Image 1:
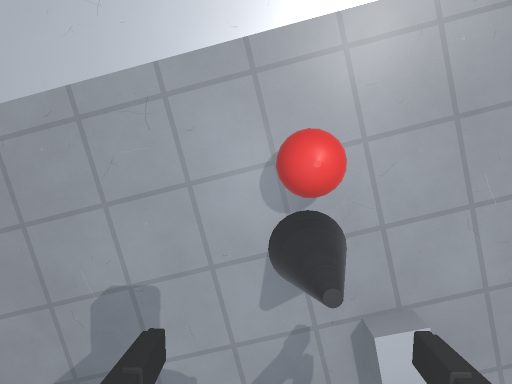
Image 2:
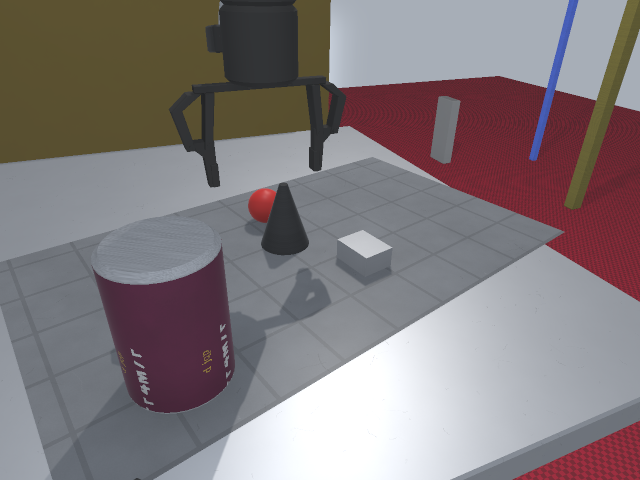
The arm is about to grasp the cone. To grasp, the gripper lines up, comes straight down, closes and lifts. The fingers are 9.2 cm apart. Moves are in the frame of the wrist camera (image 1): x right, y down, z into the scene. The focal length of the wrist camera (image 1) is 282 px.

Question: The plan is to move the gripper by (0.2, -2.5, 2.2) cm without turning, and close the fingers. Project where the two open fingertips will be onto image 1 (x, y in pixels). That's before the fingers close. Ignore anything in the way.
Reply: (186, 264) and (390, 265)

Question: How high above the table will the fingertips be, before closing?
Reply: 5.9 cm

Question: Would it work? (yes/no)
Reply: no

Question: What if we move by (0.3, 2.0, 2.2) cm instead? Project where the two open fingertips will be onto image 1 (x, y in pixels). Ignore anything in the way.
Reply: (187, 360) and (391, 363)
